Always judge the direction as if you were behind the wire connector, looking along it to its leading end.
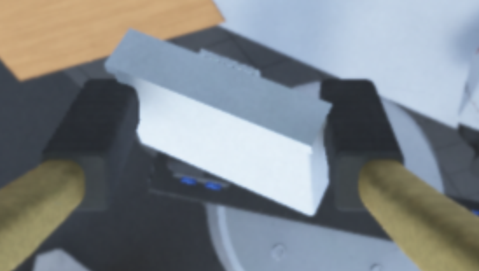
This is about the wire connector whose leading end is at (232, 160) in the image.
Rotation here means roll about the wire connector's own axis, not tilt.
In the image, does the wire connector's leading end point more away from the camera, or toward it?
away
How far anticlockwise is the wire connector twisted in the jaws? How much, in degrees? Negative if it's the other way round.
-26
